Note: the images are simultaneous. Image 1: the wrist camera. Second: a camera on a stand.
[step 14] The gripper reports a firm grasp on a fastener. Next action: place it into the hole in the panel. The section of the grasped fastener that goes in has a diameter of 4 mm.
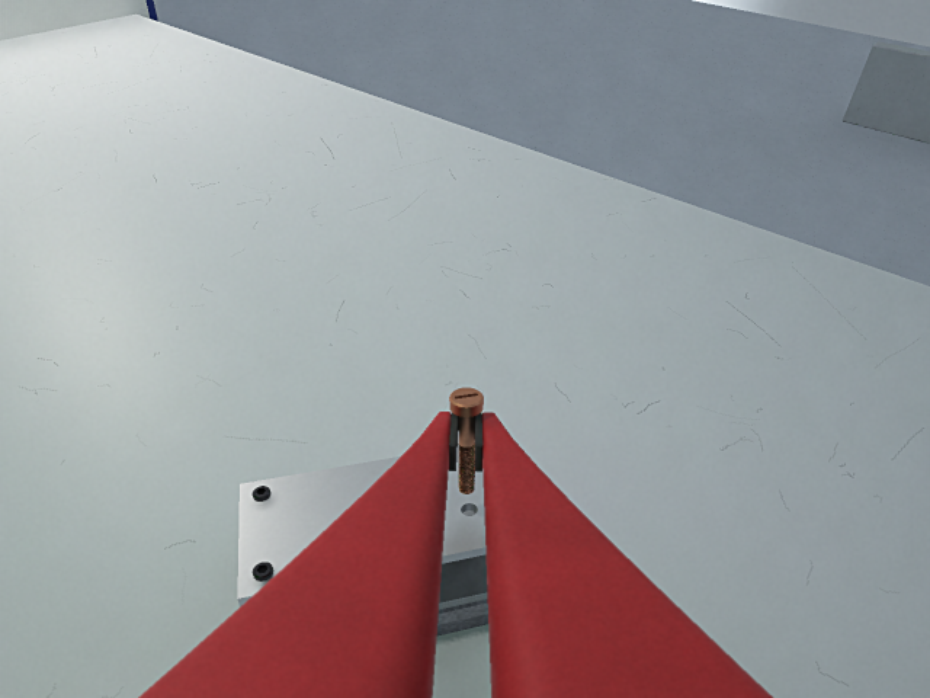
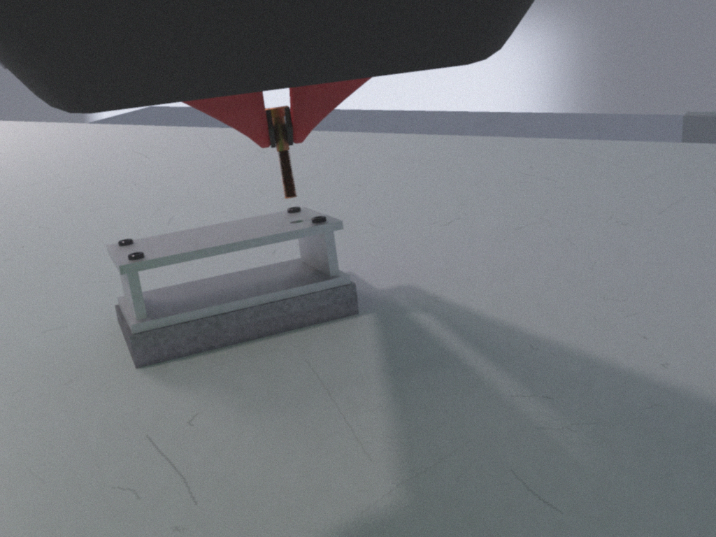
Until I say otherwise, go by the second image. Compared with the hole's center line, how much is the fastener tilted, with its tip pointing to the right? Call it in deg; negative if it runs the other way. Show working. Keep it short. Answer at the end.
Tip at (290, 197)
20 mm back along its center line: (280, 131)
If it were straight, that would be at (281, 131)
The difference has a component of 0.9 px to the left
At about 3.35 px/mm, that's 0.9 / 3.35 = 0.3 mm
Its back end leans asin(0.3 / 20) = 1° that way, so its tip points to the right
Final answer: +1

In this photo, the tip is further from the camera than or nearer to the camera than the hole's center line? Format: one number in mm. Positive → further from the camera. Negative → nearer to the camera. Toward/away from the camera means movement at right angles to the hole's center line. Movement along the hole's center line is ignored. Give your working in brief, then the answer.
The second image: tip at (290, 197), hole at (296, 221)
The first image: tip at (466, 489), hole at (469, 509)
Let g be the gap along the axis, d the offset away from the second image's camera, and s the offset to the right in the second image
s ≈ -0.7 mm
In the second image it looks 7.6 mm out along the axis: 0.98 g + 0.18 d = 7.6
In the first image it looks 4.8 mm out along the axis: 0.68 g + 0.73 d - 0.01 s = 4.8
Solving: g = 7.9 mm, d = -0.8 mm
Final answer: -0.8

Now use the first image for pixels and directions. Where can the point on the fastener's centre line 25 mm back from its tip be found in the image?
(466, 404)

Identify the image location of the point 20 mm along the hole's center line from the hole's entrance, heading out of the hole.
(470, 449)

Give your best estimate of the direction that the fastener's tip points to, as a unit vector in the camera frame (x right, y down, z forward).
[0.00, 0.86, 0.51]

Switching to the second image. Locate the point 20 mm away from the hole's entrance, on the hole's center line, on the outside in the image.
(287, 157)

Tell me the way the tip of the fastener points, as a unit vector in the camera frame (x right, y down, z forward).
[0.14, 0.97, 0.20]

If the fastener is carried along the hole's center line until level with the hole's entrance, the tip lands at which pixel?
(294, 222)

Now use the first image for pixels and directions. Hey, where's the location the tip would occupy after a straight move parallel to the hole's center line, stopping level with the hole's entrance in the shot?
(466, 511)
